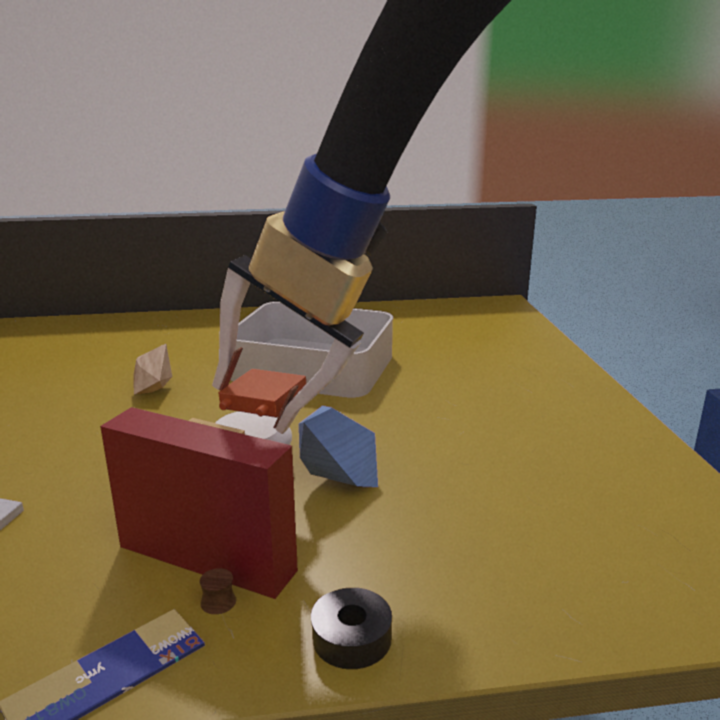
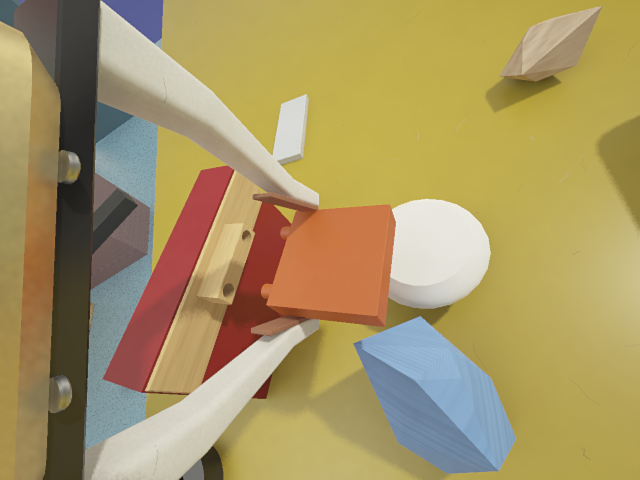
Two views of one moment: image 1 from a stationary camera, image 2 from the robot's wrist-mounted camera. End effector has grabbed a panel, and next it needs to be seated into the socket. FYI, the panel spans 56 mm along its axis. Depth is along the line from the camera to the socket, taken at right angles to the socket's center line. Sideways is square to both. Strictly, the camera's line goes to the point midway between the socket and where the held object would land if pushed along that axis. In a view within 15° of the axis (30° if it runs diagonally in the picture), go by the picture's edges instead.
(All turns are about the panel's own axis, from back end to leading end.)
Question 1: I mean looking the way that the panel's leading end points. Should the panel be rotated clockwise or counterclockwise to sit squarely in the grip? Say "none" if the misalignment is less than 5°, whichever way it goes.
counterclockwise
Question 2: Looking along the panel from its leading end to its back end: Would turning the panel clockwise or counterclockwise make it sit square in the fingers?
clockwise
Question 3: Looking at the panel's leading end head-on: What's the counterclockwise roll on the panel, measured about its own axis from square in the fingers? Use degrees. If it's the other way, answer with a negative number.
29
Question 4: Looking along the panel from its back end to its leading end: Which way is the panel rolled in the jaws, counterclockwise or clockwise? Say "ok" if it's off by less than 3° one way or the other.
clockwise
